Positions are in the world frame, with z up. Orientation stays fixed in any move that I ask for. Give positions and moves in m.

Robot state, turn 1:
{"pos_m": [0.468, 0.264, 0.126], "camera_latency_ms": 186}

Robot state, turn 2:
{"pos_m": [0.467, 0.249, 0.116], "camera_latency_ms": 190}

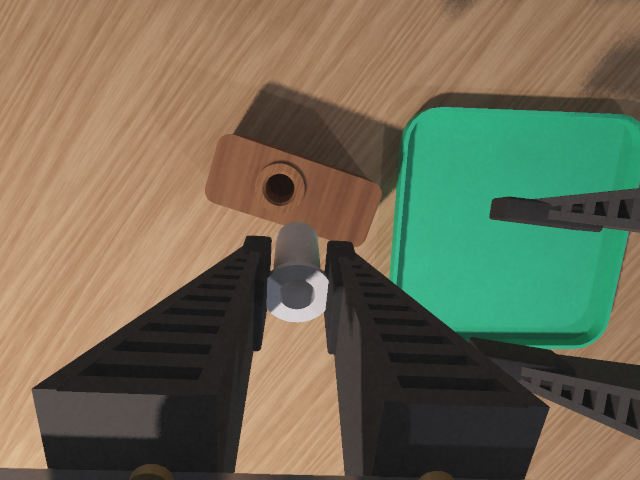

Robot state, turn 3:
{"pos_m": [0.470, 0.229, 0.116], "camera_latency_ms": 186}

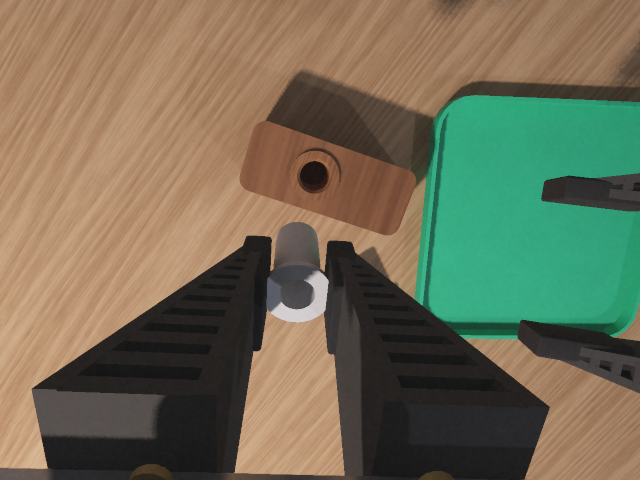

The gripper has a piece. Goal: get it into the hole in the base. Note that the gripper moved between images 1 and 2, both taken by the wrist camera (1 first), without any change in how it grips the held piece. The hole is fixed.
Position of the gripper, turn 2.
[0.467, 0.249, 0.116]

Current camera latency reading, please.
186 ms
